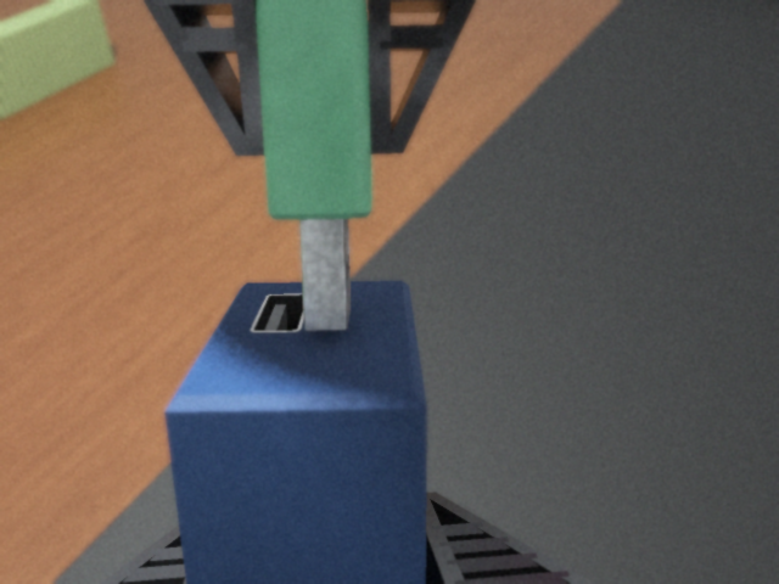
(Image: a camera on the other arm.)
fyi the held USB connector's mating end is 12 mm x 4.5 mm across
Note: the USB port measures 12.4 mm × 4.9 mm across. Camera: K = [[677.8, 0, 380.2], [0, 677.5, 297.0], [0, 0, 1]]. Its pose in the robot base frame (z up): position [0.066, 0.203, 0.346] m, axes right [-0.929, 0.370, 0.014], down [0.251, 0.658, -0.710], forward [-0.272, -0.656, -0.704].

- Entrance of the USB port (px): (282, 311)
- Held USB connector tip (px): (329, 317)
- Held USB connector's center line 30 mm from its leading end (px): (318, 35)
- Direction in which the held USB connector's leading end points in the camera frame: [0.02, 0.97, 0.23]
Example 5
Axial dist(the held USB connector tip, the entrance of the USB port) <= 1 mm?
Yes
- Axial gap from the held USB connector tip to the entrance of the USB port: 0.7 mm
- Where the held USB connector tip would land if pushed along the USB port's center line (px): (329, 323)
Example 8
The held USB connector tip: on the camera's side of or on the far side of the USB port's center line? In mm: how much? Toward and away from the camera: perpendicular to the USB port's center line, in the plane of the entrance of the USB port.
Camera's side, 4.7 mm
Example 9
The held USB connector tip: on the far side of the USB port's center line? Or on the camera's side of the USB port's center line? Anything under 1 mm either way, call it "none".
Camera's side
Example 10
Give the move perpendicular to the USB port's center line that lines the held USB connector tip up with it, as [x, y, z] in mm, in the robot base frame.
[4.2, -5.5, -1.9]
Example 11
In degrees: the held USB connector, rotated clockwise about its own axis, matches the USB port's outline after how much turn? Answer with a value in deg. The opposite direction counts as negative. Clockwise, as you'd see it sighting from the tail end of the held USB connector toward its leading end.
0
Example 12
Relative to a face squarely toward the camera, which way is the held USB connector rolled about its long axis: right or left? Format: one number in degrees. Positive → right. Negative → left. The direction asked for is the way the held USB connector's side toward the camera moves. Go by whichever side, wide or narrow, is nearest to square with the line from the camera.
-5
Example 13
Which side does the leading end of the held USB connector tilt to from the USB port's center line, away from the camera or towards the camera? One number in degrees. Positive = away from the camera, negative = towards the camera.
-6
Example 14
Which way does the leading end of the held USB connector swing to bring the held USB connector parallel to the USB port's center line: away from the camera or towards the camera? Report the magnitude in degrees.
Away, 6°
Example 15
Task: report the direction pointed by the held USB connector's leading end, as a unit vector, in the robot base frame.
[0.16, 0.50, -0.85]
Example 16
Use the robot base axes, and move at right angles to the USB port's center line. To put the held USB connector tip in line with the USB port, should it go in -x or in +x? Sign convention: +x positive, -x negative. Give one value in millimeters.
4.2
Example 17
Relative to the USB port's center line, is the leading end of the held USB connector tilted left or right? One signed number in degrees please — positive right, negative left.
0
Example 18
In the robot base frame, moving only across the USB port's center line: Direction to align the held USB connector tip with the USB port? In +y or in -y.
-y
